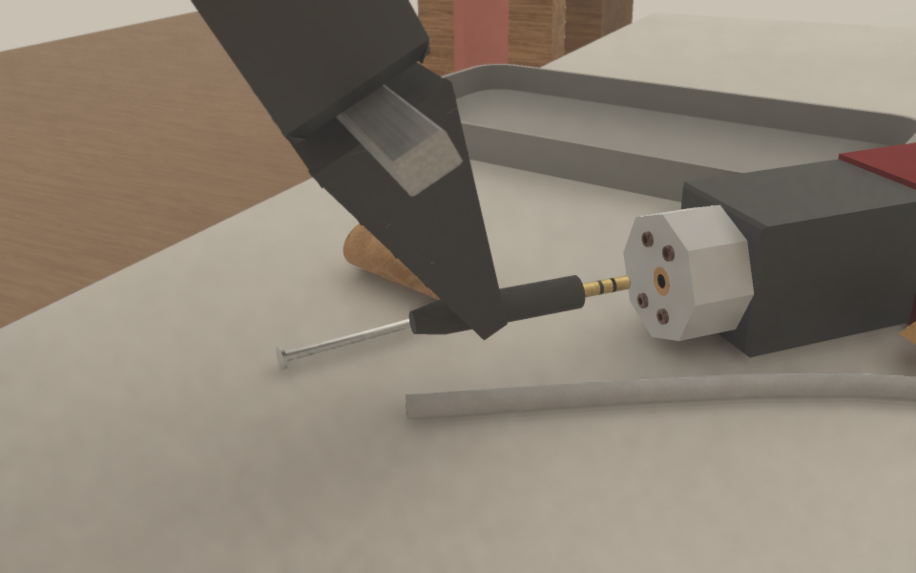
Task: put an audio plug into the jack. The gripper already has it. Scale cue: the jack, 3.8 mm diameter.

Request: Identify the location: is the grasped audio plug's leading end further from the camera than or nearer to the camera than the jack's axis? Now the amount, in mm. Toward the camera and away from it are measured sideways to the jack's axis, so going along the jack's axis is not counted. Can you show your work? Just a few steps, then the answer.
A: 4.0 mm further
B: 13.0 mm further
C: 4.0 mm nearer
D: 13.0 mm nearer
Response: Tip at x=628, y=282, jack at x=661, y=281
Gap along the axis ≈ 11.5 mm
Pushed straight in, it lands at x=668, y=274
Its miss has a component of 8.3 px nearer to the camera
Scale that way ≈ 2.05 px/mm
Offset = 8.3 / 2.05 = 4.0 mm
=> C
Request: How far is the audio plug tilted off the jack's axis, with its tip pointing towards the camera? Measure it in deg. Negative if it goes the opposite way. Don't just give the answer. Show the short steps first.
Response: If it were straight, the audio plug would be seen about 62° from end-on
It's seen about 62° from end-on
Its rear end leans 62 - 62 = 0°
=> 0
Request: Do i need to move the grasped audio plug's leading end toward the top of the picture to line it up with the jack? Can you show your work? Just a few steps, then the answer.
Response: Tip at x=628, y=282, jack at x=661, y=281
Gap along the axis ≈ 11.5 mm
Pushed straight in, it lands at x=668, y=274
Its miss has a component of 5.1 px toward the top of the picture
Scale that way ≈ 3.96 px/mm
Offset = 5.1 / 3.96 = 1.3 mm
=> No
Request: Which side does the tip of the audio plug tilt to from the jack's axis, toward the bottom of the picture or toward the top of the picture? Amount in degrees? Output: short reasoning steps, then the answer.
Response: Tip at x=628, y=282
50 mm back along its center line: x=437, y=318
If it were straight, that would be at x=436, y=316
The difference has a component of 1.2 px toward the bottom of the picture
At about 4.34 px/mm, that's 1.2 / 4.34 = 0.3 mm
Its rear end leans asin(0.3 / 50) = 0° that way
=> 0°
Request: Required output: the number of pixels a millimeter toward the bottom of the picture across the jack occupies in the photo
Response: 3.9
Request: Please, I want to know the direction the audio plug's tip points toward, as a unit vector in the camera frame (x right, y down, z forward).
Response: [0.94, -0.17, 0.30]
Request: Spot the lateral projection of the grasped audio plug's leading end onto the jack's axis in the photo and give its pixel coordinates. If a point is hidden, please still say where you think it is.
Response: x=621, y=288
